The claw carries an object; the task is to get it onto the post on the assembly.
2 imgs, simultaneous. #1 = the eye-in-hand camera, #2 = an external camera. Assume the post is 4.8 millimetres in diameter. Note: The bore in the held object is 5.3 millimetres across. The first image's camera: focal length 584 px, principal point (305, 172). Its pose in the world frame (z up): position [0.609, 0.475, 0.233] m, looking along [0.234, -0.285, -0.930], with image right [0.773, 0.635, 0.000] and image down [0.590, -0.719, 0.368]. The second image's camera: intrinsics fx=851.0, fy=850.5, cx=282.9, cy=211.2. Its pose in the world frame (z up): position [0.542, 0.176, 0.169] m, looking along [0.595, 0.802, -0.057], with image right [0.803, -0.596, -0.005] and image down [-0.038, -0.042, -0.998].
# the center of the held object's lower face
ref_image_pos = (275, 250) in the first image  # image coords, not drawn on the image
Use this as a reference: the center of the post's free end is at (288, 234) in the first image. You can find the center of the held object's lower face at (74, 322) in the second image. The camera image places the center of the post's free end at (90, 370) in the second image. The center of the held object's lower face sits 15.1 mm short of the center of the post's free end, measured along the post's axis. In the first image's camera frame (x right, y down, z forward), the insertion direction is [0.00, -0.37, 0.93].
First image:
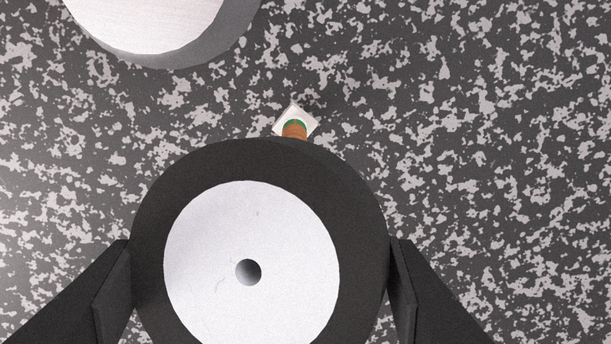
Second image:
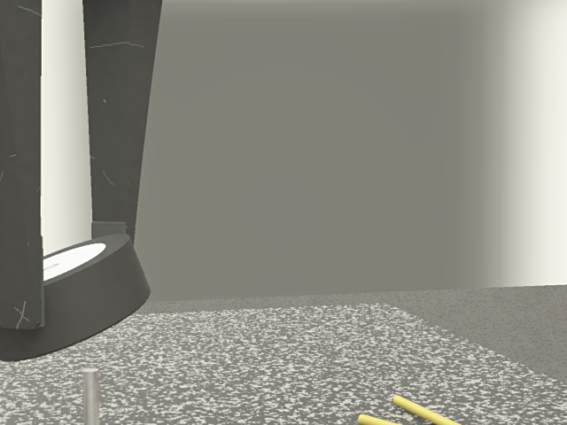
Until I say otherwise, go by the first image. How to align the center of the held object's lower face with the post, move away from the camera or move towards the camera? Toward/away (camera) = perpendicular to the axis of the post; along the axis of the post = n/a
Away
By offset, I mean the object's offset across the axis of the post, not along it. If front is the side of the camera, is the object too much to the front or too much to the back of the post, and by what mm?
Too much to the front, 4 mm.
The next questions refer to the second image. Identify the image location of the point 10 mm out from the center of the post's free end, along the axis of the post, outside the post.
(89, 338)
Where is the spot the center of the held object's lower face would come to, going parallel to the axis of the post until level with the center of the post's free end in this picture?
(75, 371)
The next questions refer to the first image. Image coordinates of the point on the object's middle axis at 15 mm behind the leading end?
(254, 267)
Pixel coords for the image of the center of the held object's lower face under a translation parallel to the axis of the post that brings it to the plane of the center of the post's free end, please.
(278, 220)
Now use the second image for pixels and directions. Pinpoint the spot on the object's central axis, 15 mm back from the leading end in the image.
(55, 278)
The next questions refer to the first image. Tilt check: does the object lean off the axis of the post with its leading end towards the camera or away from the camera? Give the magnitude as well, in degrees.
Away, 15°
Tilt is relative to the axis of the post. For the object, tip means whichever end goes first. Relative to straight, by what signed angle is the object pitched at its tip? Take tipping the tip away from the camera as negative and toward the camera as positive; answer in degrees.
-15°
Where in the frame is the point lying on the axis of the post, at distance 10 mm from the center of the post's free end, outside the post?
(287, 254)
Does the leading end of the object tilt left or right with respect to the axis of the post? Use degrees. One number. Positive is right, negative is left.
14
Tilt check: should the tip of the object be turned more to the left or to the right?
left
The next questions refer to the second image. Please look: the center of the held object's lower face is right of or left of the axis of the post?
Left
